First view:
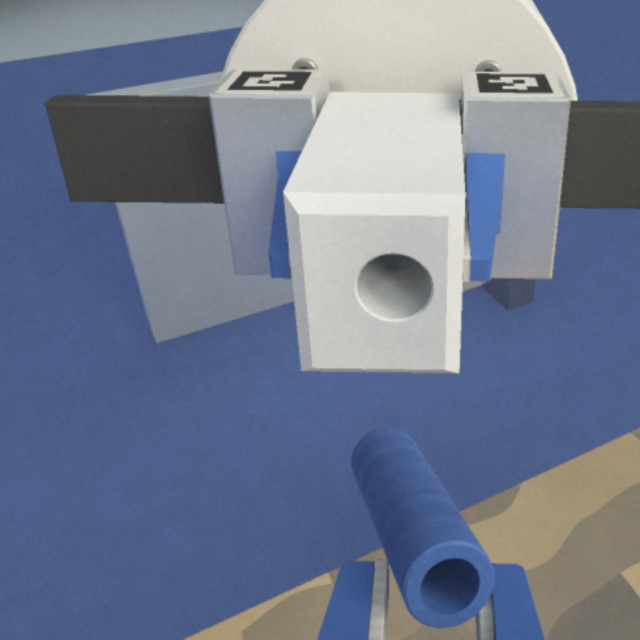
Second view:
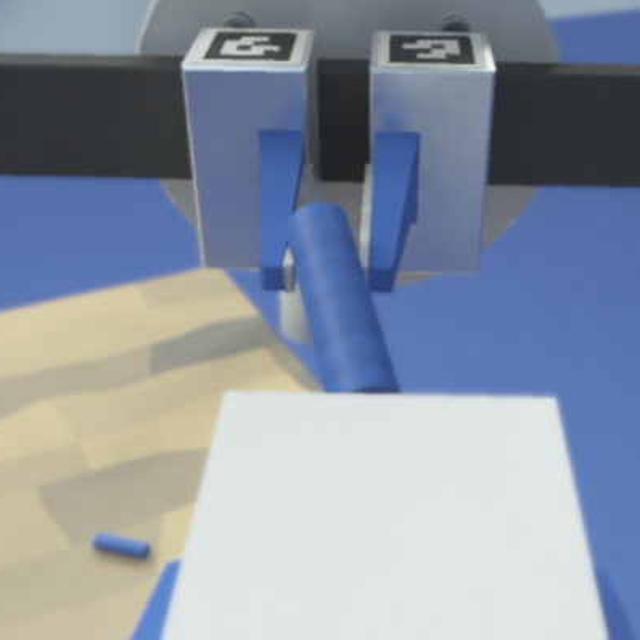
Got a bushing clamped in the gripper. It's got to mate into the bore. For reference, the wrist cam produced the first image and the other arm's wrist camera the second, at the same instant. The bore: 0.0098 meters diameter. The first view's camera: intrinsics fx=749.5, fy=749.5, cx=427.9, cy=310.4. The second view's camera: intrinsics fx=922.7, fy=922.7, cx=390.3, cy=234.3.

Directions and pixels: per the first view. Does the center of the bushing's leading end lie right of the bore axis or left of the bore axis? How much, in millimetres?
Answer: Right, 1.0 mm
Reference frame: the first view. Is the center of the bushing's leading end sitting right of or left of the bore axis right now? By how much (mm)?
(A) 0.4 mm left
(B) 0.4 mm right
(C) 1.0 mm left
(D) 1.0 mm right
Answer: D
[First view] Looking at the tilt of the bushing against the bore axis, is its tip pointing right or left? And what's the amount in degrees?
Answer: Left, 14°
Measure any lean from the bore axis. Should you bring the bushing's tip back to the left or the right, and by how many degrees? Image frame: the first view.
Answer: The right, 14°
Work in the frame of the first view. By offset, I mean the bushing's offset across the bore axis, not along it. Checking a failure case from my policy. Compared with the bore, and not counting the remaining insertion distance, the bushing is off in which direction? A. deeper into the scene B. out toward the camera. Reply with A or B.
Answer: A
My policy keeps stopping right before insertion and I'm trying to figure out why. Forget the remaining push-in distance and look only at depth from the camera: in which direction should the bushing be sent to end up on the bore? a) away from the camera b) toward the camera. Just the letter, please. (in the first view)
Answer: b
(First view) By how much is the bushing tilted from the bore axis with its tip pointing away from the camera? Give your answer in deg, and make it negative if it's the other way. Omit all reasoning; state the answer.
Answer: 21
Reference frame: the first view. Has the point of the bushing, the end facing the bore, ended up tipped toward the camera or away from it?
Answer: Away from it
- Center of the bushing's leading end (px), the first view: (384, 459)
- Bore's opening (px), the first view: (394, 288)
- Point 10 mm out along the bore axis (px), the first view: (389, 329)
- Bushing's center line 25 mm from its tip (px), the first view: (447, 580)
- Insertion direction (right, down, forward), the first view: [0.02, -0.52, 0.85]
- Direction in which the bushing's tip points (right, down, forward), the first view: [-0.26, -0.20, 0.94]
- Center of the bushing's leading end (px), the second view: (366, 406)
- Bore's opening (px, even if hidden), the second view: (357, 501)
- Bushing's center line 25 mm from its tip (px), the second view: (317, 228)
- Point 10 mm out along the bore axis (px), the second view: (362, 414)
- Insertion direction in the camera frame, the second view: [-0.01, 0.51, -0.86]
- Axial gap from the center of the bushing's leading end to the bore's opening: 22.1 mm
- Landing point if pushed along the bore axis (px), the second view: (357, 583)
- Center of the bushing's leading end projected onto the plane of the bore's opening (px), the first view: (395, 348)
